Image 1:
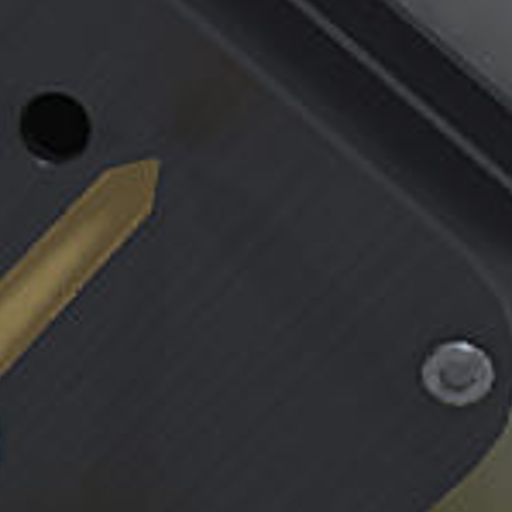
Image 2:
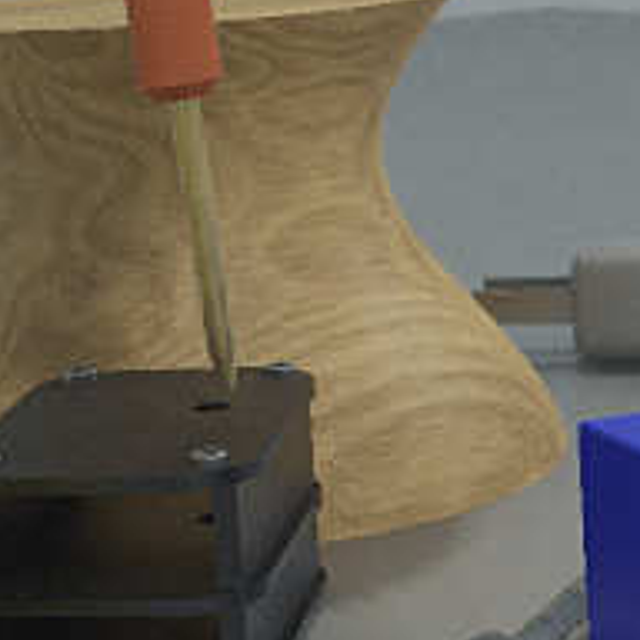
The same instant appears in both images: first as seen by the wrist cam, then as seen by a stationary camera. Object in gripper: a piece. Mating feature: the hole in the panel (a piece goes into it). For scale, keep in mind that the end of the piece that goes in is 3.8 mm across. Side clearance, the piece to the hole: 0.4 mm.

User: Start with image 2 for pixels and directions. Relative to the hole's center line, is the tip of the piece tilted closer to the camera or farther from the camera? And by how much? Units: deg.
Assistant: closer, 2 degrees
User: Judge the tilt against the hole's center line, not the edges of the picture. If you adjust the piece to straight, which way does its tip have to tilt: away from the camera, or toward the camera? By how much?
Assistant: Away from the camera, 2 degrees
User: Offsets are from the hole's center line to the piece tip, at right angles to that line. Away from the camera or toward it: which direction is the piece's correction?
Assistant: Away from the camera.
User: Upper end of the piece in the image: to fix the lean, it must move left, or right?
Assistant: right
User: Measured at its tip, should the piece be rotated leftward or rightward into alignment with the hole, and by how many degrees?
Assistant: Leftward, 5°
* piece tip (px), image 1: [155, 162]
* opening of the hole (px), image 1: [53, 129]
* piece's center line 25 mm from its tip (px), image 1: [7, 320]
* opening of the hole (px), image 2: [209, 406]
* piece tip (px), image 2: [230, 396]
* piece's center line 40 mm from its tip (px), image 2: [180, 78]
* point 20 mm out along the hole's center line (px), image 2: [199, 251]
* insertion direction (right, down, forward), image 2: [0.06, 0.99, 0.09]
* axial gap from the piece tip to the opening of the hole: 2.7 mm
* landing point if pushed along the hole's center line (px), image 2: [231, 417]
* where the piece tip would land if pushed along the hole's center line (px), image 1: [166, 149]
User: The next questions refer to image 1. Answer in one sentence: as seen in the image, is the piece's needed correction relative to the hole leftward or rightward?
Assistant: Its needed correction is leftward.
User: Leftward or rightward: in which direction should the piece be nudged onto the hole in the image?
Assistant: Leftward
